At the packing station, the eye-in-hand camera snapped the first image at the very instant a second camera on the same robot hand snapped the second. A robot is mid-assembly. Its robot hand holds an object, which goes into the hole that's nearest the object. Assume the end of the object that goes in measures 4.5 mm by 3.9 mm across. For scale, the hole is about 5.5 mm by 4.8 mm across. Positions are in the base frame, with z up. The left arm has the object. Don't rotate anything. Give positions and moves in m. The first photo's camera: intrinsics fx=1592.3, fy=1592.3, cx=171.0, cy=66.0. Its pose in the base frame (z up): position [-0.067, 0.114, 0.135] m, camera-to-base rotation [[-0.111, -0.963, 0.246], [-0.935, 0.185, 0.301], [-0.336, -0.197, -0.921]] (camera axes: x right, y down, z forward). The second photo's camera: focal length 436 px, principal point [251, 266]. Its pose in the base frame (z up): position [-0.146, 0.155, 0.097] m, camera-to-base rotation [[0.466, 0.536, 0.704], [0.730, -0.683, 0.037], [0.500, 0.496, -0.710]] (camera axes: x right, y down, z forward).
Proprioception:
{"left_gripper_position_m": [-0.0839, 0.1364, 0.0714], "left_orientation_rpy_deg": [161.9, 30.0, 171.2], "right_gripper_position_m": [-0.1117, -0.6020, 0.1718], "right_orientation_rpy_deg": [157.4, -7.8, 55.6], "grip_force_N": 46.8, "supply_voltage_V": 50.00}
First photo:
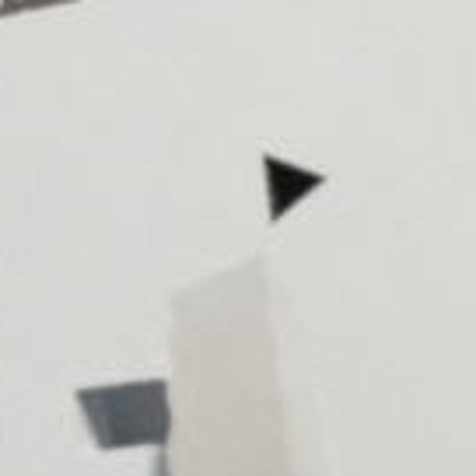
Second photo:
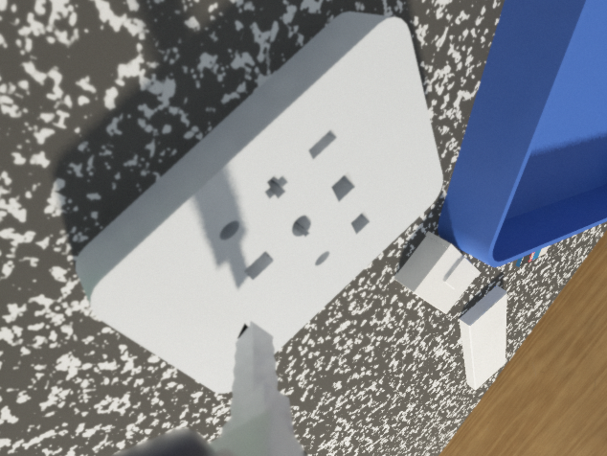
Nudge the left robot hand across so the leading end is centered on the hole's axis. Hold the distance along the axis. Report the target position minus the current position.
[0.0069, -0.0031, 0.0000]
